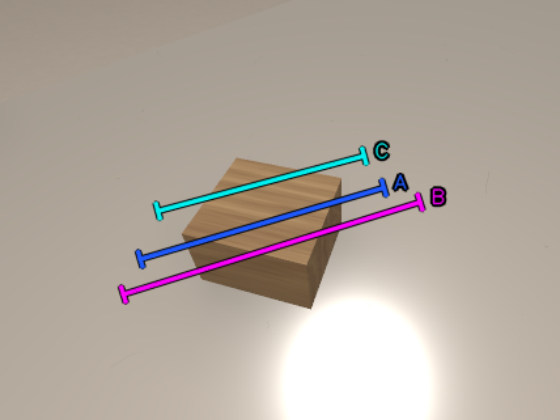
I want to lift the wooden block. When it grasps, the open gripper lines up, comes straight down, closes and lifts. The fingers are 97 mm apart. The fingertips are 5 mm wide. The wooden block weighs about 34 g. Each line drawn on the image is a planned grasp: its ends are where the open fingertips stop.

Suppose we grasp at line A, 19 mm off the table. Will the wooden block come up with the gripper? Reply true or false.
true
